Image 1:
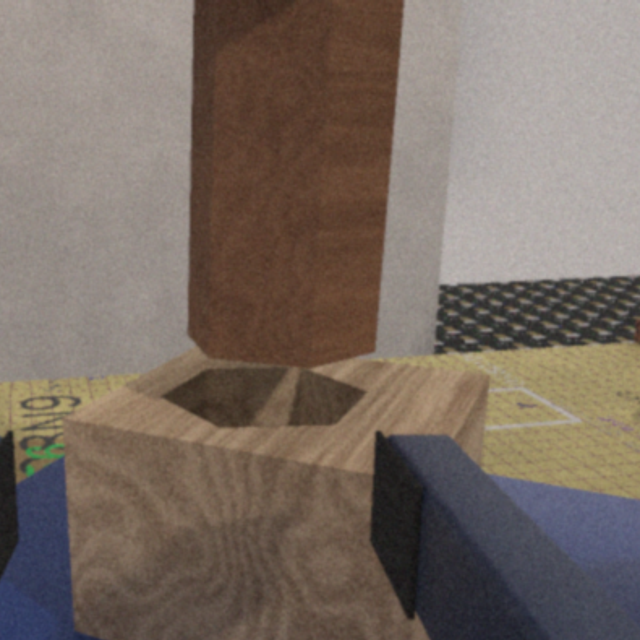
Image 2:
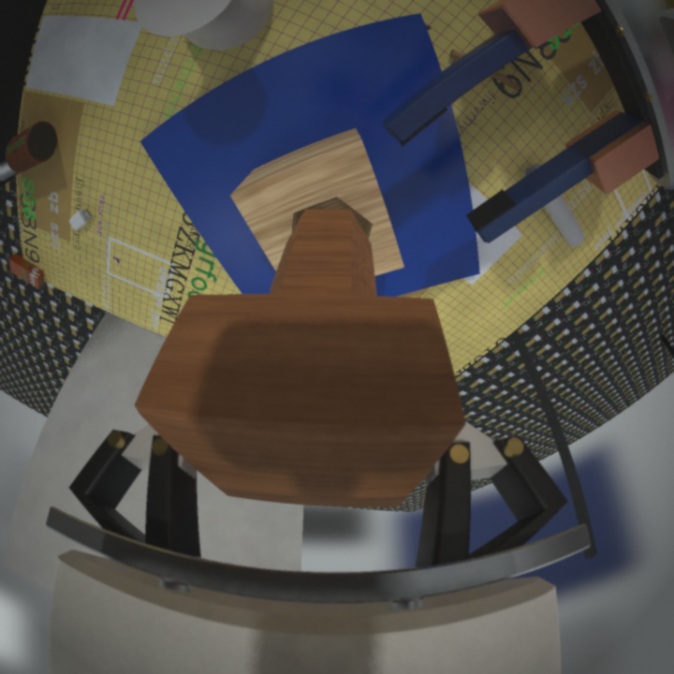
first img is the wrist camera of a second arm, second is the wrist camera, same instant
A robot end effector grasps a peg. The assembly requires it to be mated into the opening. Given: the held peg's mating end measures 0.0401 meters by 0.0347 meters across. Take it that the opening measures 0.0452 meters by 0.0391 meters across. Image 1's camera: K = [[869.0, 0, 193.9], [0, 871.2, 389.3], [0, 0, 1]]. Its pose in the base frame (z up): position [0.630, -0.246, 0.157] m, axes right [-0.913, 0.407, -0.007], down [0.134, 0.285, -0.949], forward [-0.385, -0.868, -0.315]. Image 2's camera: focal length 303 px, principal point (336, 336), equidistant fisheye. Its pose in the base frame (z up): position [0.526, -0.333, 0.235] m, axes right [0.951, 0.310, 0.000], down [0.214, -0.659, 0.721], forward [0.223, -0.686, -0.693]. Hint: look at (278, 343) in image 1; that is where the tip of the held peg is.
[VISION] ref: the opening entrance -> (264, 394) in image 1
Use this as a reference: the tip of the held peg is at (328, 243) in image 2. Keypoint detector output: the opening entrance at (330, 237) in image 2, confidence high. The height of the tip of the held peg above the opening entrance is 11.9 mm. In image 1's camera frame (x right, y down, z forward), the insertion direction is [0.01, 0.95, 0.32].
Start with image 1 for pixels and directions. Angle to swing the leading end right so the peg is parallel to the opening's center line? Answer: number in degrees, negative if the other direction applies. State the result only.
1
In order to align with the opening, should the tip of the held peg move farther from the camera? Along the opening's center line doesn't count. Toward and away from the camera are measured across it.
yes
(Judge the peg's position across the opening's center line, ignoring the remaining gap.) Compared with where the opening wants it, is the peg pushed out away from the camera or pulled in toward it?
Pulled in
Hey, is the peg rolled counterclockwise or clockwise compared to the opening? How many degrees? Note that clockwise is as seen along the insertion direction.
clockwise, 21 degrees
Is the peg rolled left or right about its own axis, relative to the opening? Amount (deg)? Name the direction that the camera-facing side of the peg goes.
left, 21 degrees
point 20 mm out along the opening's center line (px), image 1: (266, 303)
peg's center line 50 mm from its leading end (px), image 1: (290, 89)
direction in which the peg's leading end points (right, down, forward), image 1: [-0.02, 0.96, 0.29]
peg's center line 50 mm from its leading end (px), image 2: (319, 314)
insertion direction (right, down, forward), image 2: [0.00, -0.72, 0.69]
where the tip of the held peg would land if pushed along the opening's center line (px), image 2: (329, 232)
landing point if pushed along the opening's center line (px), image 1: (277, 397)
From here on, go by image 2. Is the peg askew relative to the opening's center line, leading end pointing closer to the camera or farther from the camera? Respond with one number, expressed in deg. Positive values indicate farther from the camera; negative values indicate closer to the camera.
0
